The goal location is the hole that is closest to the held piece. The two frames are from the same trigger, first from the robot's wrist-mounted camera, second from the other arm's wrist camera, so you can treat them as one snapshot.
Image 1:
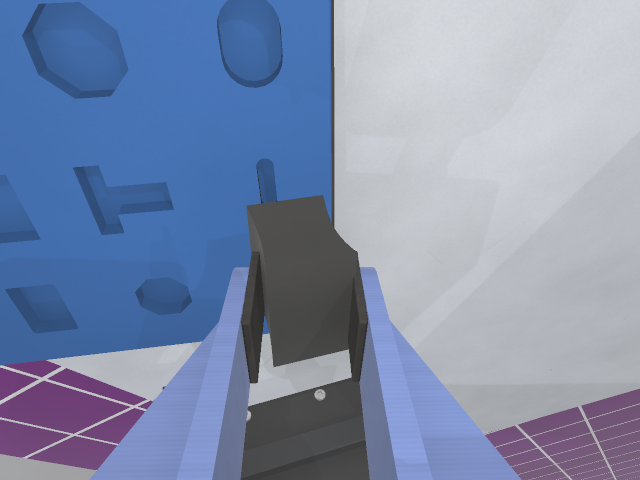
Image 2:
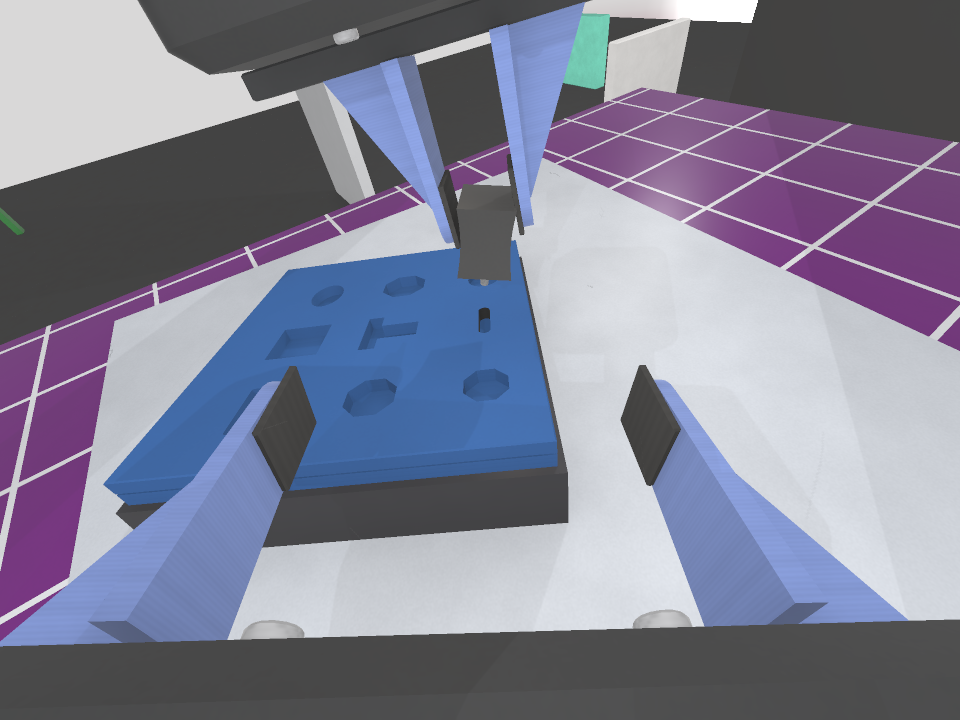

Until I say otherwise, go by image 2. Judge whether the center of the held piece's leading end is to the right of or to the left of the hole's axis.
right
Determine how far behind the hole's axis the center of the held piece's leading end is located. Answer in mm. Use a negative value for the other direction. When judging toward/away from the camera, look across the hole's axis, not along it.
-2.8
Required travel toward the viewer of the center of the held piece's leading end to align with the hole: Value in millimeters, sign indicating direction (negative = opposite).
-2.8
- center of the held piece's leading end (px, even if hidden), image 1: (282, 235)
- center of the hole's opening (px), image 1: (267, 187)
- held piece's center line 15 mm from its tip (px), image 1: (297, 275)
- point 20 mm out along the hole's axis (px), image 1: (270, 230)
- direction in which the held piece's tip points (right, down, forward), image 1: [-0.29, -0.58, 0.76]
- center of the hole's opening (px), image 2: (484, 319)
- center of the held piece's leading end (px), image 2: (484, 277)
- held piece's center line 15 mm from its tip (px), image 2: (486, 234)
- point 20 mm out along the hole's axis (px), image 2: (476, 271)
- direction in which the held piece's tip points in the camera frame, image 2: [-0.03, 0.80, 0.61]
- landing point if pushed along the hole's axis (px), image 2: (491, 322)
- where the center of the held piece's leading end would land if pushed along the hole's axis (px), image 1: (277, 195)
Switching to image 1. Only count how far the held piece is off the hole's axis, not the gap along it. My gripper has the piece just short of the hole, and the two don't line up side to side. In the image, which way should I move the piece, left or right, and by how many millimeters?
Left, 2.7 mm
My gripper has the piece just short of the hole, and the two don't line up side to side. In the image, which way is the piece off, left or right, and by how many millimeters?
Right, 2.7 mm
